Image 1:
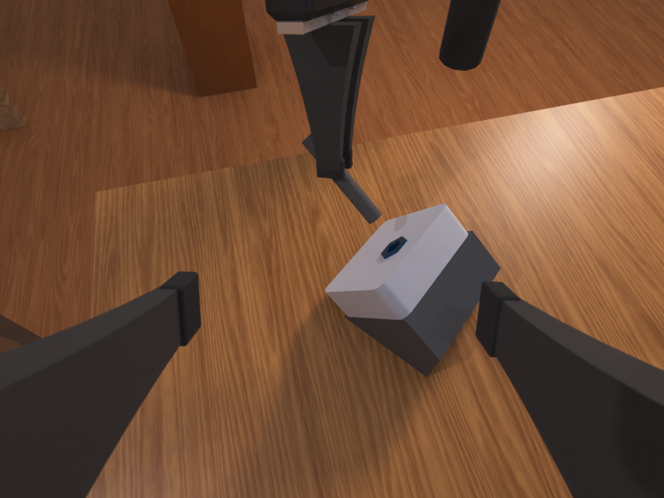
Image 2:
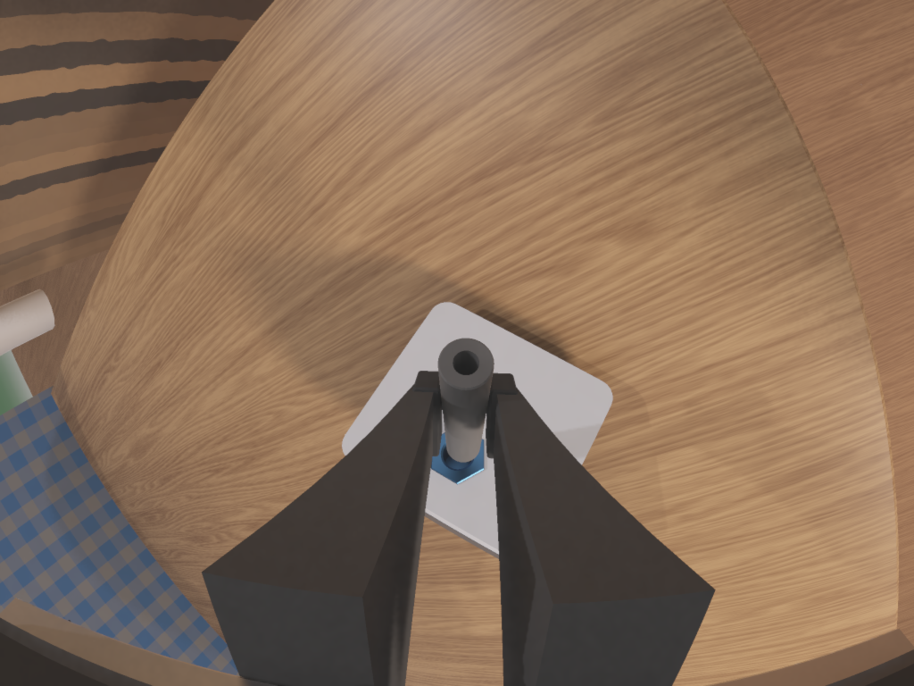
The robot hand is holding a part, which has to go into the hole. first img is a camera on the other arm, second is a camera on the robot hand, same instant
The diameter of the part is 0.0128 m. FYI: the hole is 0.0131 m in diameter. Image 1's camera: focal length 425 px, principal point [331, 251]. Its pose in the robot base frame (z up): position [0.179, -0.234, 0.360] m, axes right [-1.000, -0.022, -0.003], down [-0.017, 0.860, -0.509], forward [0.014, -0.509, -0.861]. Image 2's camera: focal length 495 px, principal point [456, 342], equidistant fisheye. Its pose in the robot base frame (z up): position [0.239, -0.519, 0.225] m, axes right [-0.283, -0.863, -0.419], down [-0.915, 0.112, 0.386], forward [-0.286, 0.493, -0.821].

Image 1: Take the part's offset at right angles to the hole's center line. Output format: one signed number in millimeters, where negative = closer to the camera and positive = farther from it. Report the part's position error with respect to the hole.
0.7
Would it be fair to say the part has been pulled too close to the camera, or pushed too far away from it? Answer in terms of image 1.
pushed
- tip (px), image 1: [375, 218]
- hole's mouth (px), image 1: [393, 246]
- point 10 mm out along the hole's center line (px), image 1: [385, 237]
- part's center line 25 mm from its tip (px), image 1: [355, 194]
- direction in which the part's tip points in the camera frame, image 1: [0.64, 0.73, 0.24]
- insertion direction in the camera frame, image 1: [0.64, 0.73, 0.24]
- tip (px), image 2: [463, 445]
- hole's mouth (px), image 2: [457, 454]
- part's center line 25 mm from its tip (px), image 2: [463, 428]
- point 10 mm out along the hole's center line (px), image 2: [457, 448]
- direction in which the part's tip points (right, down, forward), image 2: [0.00, 0.43, 0.90]
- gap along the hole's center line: 27.0 mm
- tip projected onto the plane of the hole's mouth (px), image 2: [462, 460]
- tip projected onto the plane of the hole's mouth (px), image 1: [396, 243]
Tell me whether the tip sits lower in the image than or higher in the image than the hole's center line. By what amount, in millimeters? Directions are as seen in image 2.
2.7 mm lower
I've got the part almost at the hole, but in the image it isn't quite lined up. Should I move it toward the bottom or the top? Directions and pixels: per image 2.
top
